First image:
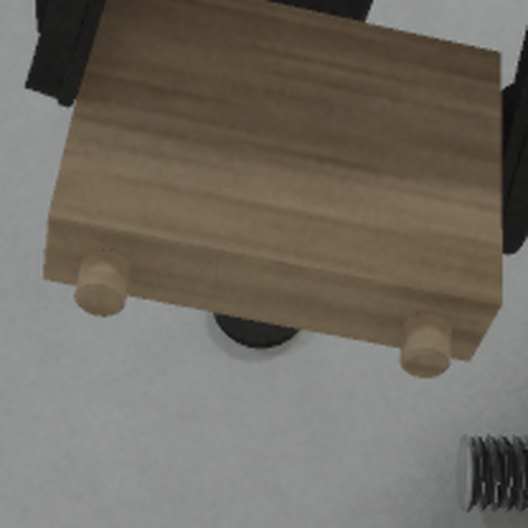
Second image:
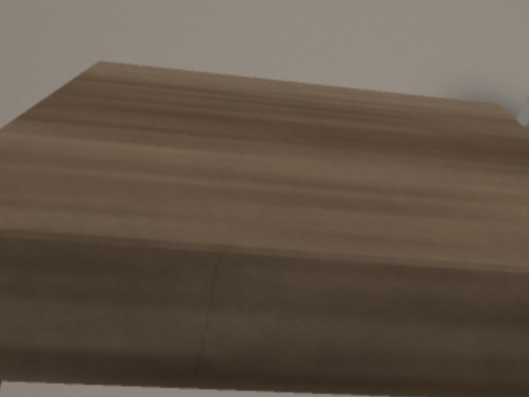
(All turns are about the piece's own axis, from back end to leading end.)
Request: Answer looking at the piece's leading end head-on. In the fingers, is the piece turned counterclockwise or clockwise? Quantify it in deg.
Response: Counterclockwise, 10 degrees
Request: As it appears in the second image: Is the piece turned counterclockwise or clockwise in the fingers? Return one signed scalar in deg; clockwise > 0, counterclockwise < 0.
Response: 10
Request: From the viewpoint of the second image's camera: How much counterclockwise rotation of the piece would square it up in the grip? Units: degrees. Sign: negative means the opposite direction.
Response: 10
